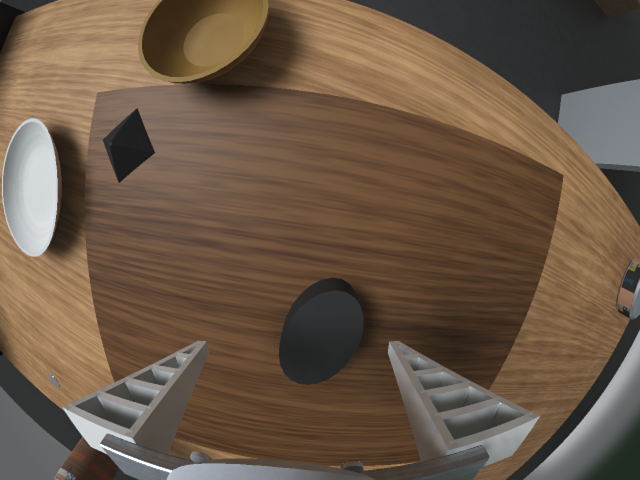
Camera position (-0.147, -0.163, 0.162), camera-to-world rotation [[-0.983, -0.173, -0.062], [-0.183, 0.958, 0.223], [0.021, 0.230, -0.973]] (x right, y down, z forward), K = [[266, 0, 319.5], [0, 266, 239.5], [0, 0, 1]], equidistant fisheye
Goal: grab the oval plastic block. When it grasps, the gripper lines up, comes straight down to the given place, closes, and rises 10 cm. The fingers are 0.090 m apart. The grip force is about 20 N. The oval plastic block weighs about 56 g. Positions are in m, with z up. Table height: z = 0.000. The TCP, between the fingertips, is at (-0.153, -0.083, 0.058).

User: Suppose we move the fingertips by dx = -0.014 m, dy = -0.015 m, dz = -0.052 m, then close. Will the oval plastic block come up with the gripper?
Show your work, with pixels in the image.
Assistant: Open fingertips: (256, 286) and (394, 283)
Their height above the table: 0.006 m
Way in: clear.
The fingers overlap it by 0.015 m from their tips.
They meet a corner or a slope.
That's too steep for friction to hold.
Answer: No

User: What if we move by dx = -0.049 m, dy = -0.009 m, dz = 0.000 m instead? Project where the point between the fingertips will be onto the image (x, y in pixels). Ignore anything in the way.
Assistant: (397, 347)

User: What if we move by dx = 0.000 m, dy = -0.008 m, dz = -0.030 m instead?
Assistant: (301, 307)

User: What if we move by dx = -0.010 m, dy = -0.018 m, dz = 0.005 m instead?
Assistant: (325, 329)

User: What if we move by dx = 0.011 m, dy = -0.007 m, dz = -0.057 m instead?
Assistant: (286, 287)

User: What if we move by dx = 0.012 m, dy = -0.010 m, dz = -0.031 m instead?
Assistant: (281, 300)

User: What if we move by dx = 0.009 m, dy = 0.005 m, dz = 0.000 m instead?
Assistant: (277, 356)

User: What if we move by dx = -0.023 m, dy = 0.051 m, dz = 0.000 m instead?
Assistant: (323, 419)
